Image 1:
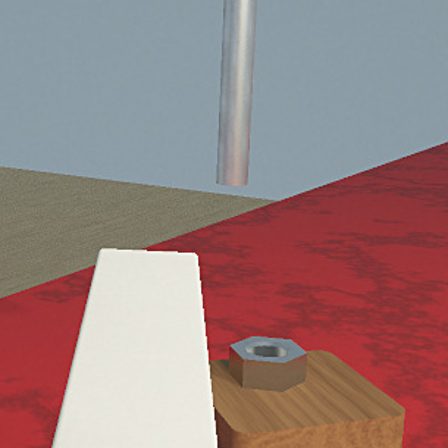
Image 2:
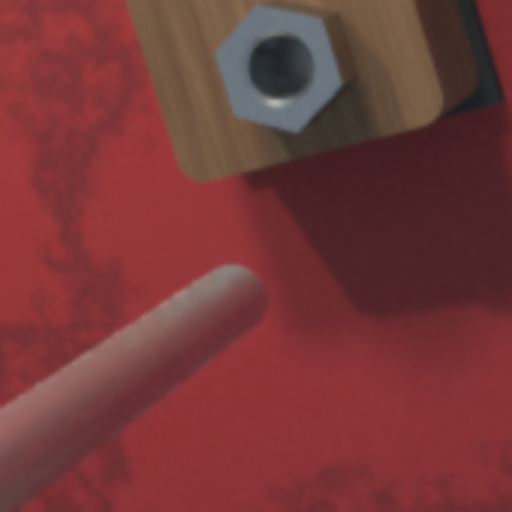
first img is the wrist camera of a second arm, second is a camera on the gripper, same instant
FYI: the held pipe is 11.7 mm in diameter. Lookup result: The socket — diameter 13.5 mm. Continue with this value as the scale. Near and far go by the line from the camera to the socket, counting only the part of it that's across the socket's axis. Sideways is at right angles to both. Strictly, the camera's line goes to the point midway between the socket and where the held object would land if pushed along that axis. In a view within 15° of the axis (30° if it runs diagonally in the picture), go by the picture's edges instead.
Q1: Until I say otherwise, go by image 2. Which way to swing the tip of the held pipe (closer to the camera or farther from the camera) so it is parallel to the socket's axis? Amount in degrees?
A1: farther, 1 degree

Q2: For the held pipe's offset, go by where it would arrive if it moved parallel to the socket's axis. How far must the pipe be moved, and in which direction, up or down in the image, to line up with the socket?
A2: 33 mm up

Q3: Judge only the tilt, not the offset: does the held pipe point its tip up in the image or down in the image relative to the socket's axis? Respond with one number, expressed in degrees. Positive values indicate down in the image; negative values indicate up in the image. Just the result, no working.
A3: 0
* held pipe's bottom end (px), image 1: (231, 183)
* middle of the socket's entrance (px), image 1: (268, 349)
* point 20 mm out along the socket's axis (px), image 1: (270, 295)
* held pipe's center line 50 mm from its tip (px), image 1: (238, 44)
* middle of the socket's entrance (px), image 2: (276, 68)
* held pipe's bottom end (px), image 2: (235, 297)
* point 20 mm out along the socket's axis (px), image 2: (238, 84)
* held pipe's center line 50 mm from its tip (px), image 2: (88, 402)
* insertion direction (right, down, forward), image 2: [0.59, -0.24, 0.77]
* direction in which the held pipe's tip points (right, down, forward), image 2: [0.60, -0.24, 0.76]
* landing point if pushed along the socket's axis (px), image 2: (339, 219)
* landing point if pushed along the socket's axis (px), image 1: (227, 320)
